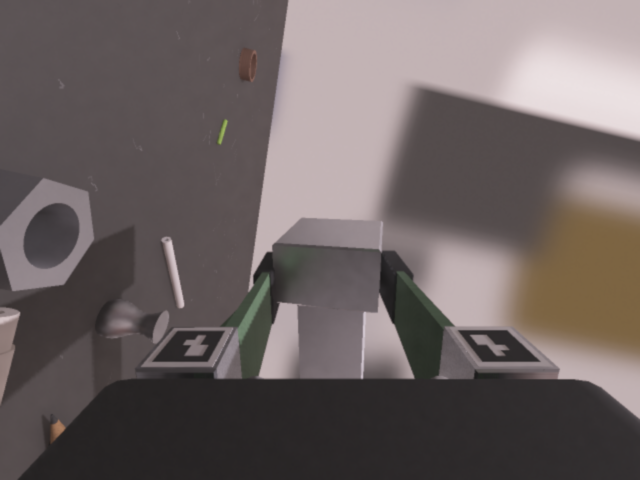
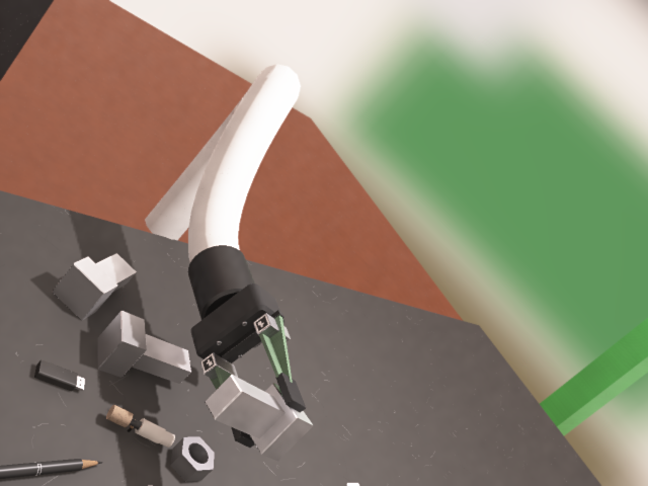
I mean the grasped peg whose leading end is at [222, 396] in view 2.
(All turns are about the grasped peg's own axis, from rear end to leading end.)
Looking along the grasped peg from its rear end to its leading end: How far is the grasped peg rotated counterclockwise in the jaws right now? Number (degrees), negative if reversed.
-12
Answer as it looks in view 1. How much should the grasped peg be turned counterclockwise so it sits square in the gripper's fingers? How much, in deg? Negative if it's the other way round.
12
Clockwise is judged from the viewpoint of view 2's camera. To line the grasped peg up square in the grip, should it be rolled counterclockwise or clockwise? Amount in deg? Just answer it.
clockwise, 12 deg
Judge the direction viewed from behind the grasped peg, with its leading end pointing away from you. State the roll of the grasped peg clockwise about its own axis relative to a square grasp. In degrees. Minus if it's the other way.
12
